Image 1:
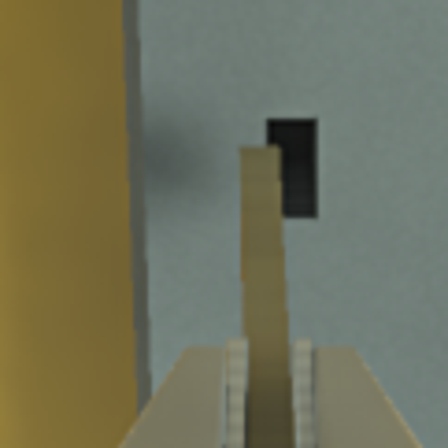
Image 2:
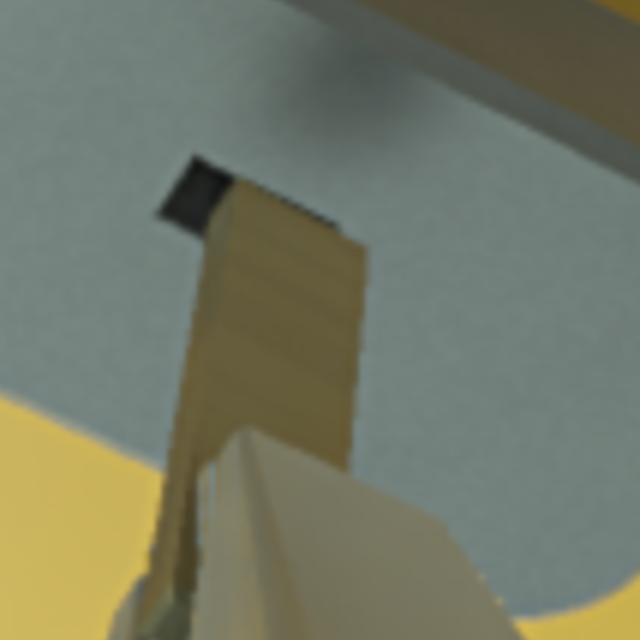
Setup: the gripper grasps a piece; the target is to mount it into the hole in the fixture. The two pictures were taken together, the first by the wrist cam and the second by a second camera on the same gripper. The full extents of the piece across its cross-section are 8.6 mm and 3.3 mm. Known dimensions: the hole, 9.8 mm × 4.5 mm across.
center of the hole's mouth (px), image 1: (291, 169)
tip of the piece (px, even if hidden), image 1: (258, 185)
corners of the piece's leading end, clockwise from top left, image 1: (244, 147), (272, 147), (272, 222), (245, 223)
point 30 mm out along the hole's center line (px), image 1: (300, 333)
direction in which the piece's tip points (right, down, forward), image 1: [-0.03, -0.61, 0.79]
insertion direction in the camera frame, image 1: [-0.02, -0.52, 0.85]
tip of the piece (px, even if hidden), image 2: (289, 231)
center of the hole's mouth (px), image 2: (248, 221)
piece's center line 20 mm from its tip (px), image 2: (267, 402)
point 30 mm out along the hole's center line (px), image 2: (264, 504)
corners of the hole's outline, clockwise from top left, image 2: (194, 154), (341, 227), (301, 286), (156, 215)
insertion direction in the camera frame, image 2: [0.02, -0.51, 0.86]
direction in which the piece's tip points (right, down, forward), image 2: [0.11, -0.47, 0.88]
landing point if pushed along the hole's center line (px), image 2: (286, 188)
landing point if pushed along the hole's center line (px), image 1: (258, 161)
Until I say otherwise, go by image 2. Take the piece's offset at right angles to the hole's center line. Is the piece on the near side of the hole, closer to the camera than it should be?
Yes
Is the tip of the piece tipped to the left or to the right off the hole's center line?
right
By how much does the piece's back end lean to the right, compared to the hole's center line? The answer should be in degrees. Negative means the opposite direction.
-5
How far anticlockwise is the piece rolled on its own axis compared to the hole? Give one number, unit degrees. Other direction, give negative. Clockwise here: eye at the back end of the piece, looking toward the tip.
0
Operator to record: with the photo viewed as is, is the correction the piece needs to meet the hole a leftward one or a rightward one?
Leftward
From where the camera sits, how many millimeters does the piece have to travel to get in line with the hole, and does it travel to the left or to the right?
2 mm, to the left
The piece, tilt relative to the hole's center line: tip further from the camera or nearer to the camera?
further
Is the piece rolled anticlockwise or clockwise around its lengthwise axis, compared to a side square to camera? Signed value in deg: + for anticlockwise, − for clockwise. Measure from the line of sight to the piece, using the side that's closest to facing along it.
-24
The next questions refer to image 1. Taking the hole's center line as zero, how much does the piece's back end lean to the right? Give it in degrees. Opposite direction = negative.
0
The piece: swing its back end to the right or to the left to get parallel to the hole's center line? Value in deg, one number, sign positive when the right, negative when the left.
0
